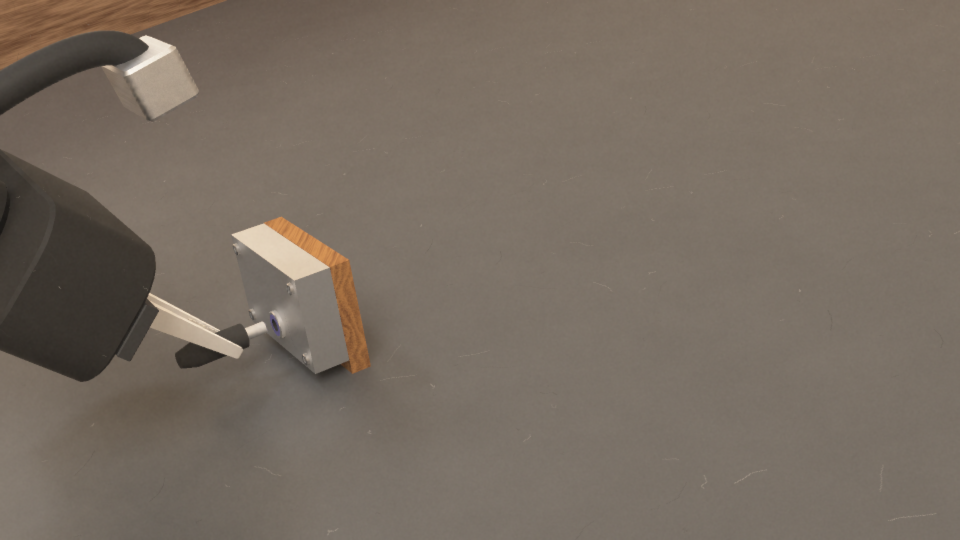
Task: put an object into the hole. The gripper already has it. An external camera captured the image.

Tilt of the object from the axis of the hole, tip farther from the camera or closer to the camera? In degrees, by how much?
Farther, 5°

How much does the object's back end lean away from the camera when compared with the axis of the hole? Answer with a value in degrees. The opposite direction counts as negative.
-5

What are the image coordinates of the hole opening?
(274, 325)

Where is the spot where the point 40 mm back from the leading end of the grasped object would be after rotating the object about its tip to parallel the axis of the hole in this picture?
(181, 359)

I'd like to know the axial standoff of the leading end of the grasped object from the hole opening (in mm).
4.0 mm

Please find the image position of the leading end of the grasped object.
(265, 326)

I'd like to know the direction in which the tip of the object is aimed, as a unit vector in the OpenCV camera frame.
[0.80, -0.32, 0.50]

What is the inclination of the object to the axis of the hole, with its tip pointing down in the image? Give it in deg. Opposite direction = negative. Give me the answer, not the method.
-1

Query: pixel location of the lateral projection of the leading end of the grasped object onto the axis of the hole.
(266, 328)

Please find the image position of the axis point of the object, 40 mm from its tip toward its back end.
(183, 359)

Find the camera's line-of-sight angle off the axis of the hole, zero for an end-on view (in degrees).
74°

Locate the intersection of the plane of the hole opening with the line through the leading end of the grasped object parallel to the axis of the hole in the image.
(273, 323)
